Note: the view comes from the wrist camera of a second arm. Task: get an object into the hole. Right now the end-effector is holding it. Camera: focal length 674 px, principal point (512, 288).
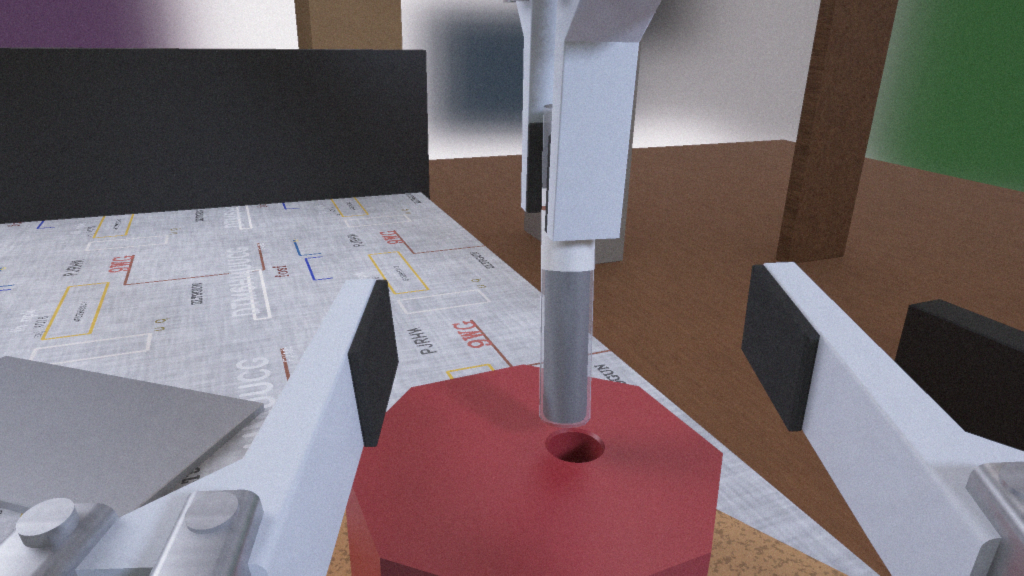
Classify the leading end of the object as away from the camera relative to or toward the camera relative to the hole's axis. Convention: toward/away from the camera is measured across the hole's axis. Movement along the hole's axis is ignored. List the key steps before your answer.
Tip at (564, 420), hole at (574, 444)
Gap along the axis ≈ 8.1 mm
Pushed straight in, it lands at (563, 446)
Its miss has a component of 3.0 px toward the camera
Scale that way ≈ 2.24 px/mm
Offset = 3.0 / 2.24 = 1.3 mm
=> Toward

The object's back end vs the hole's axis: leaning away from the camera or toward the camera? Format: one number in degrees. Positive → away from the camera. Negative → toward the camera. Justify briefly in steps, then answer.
If it were straight, the object would be seen about 57° from end-on
It's seen about 71° from end-on
Its back end leans 71 - 57 = 14° away from the camera, so its tip points toward the camera
=> 14
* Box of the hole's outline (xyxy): [548, 429, 601, 460]
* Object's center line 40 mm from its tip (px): (567, 263)
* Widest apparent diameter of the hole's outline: 54 px
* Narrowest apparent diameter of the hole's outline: 31 px
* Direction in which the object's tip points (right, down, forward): [-0.01, 0.99, 0.14]
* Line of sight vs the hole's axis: 56°
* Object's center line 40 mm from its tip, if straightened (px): (573, 272)
